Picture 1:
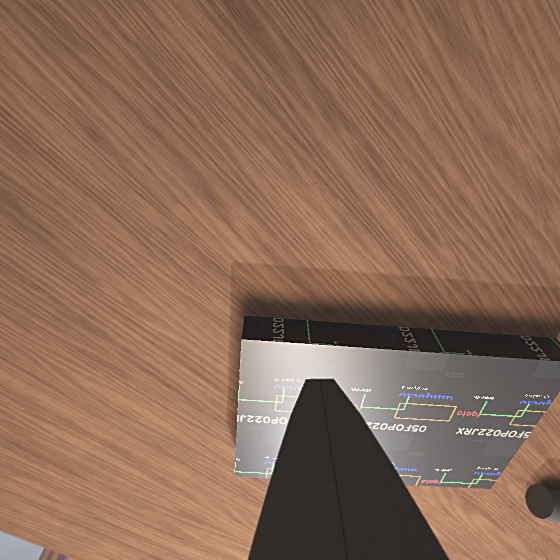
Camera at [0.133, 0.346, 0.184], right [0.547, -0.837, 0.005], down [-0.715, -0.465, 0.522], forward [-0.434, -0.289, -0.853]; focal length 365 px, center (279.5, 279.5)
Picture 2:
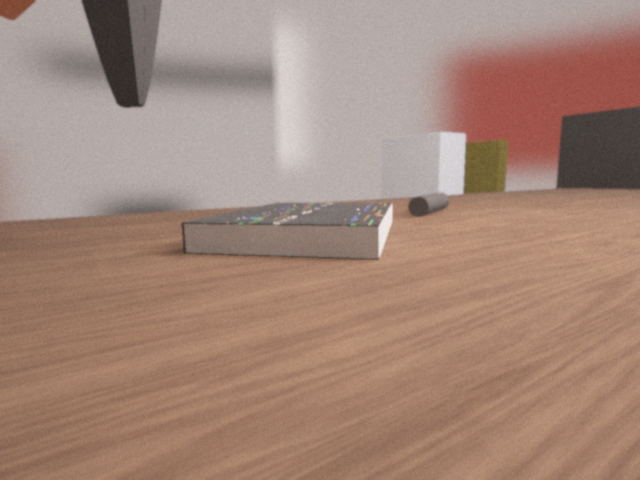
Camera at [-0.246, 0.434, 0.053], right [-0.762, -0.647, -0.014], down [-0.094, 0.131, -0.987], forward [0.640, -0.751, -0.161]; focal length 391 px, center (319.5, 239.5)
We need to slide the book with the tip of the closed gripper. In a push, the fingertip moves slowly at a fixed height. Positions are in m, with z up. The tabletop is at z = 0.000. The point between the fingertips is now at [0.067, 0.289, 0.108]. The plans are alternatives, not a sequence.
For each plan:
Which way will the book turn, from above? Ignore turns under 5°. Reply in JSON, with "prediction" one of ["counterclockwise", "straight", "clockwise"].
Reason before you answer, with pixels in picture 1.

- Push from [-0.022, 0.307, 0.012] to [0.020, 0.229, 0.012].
Center of mass: [382, 412]
Path: [194, 343] to [336, 353]
Looking along the push, its line passes 0.053 m left of the center of mass.
Pushing on the left turns it clockwise.
Answer: {"prediction": "clockwise"}

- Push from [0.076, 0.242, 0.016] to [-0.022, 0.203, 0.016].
Center of mass: [382, 412]
Path: [381, 283] to [329, 410]
Looking along the push, its line passes 0.040 m right of the center of mass.
Pushing on the right turns it counterclockwise.
Answer: {"prediction": "counterclockwise"}
